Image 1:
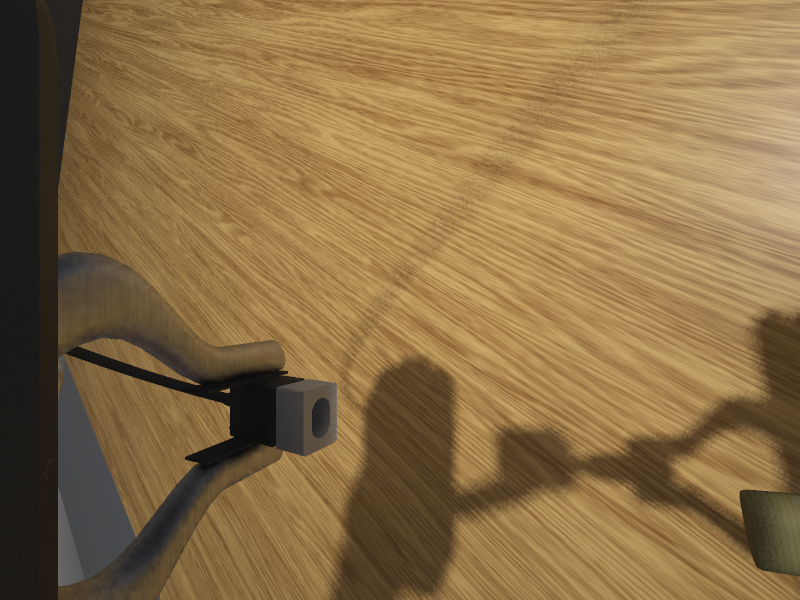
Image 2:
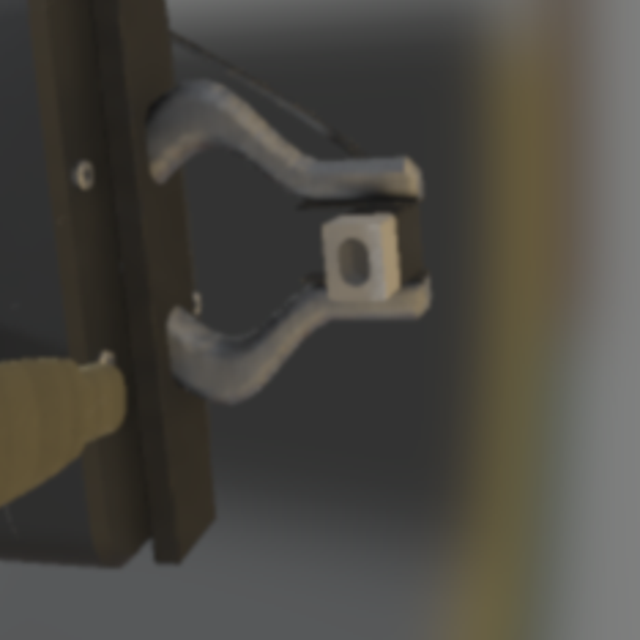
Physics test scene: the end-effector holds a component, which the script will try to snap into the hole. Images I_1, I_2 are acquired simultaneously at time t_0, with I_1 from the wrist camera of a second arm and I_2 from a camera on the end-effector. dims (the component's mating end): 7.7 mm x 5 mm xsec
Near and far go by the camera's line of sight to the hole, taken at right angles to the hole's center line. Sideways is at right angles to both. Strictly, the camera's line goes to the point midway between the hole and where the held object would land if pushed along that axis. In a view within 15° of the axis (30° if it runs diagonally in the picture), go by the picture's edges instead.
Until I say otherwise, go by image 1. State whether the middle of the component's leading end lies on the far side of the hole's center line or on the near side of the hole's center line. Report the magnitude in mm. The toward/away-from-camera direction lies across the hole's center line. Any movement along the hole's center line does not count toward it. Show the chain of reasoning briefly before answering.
Image 1: tip at [748, 528], hole at [321, 417]
Image 2: tip at [105, 396], hole at [354, 262]
Let g be the gap along the axis, d the offset away from image 1's camera, and s the offset downward in image 1
s ≈ 2.5 mm
In image 1 it looks 46.7 mm out along the axis: 0.77 g + 0.64 d - 0.01 s = 46.7
In image 2 it looks 31.0 mm out along the axis: 0.4 g - 0.53 d + 0.75 s = 31.0
Solving: g = 65.4 mm, d = -5.6 mm
Answer: 5.6 mm to the near side
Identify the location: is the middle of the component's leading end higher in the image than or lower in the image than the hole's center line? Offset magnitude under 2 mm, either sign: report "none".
lower
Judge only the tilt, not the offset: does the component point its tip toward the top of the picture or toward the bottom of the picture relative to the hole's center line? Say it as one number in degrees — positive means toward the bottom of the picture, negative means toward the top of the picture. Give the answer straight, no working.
7
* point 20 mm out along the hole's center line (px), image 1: [405, 435]
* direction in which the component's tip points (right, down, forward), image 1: [-0.85, 0.14, 0.51]
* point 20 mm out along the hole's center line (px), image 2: [308, 293]
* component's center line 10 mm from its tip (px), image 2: [50, 416]
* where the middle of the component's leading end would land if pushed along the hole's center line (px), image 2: [320, 263]
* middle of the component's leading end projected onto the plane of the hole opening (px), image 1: [299, 426]
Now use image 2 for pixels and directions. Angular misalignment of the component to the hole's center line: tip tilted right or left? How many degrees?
1° right
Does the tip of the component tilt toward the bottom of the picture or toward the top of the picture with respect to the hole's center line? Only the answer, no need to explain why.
down
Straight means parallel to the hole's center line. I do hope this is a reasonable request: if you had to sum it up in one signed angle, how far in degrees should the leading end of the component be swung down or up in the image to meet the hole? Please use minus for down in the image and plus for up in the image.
+8°
